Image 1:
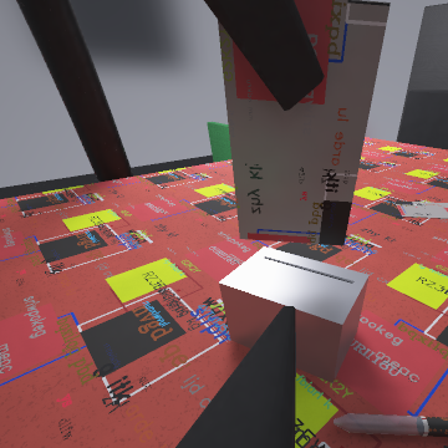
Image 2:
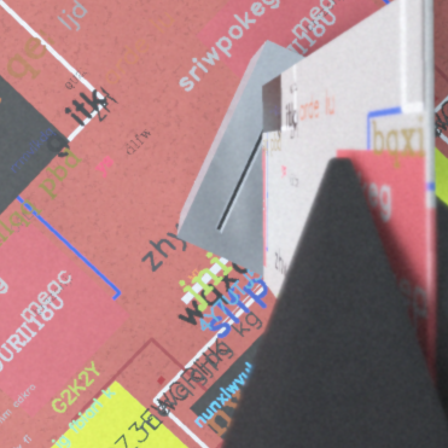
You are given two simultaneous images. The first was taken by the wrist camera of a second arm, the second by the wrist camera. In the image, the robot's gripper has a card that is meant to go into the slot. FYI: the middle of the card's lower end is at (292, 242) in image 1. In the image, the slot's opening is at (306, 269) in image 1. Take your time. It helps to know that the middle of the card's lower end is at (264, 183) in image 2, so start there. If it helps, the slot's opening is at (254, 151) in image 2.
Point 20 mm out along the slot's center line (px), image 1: (307, 236)
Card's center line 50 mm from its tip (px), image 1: (297, 131)
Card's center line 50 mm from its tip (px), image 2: (320, 204)
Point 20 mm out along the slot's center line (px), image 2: (263, 155)
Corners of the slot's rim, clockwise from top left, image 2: (288, 74), (291, 75), (221, 227), (217, 226)
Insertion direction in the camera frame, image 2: [-0.01, -0.04, 1.00]
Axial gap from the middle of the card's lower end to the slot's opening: 0.017 m
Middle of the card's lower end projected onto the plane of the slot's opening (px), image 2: (256, 176)
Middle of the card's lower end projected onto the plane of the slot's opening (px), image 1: (292, 269)
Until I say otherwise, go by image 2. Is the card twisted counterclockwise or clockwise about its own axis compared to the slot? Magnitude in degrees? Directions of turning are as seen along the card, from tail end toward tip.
Counterclockwise, 25 deg
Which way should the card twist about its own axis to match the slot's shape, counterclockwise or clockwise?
Clockwise
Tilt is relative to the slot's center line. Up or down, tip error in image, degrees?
Down 2°
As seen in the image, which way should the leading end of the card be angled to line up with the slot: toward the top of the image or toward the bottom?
top
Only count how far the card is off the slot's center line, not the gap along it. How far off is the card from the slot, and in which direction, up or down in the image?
8 mm down
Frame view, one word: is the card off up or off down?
down
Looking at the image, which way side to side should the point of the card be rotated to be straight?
Right
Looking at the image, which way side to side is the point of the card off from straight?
Left
